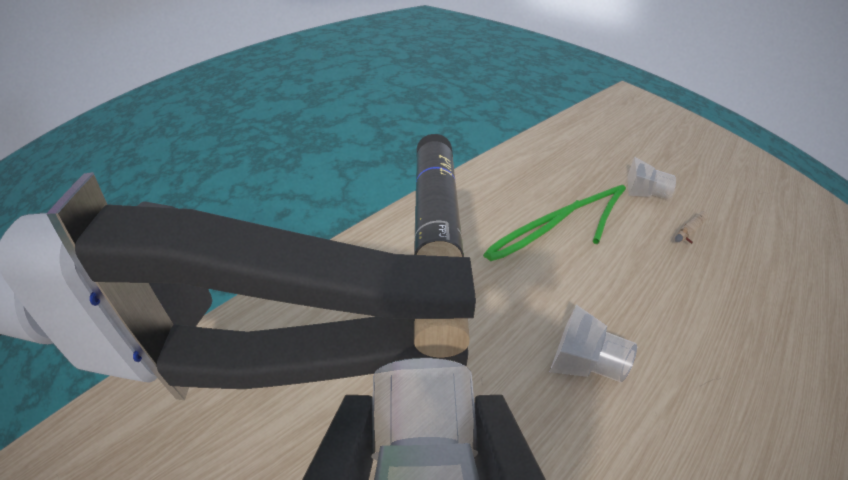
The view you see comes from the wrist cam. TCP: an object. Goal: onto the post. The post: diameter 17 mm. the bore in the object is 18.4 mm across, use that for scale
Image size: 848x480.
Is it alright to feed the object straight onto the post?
Not yet. Tilt the object's tail end 9° closer to the camera, pivoting on its leading end. Shift the object 6 mm right. Then push it straight on.
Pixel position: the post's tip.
(442, 342)
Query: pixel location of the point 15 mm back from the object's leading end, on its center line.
(424, 427)
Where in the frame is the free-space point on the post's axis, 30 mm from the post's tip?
(445, 432)
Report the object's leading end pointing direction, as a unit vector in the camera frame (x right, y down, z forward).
[-0.03, -0.76, 0.65]
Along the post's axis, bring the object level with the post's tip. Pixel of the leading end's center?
(422, 343)
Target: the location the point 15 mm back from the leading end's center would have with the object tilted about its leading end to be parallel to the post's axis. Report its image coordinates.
(422, 424)
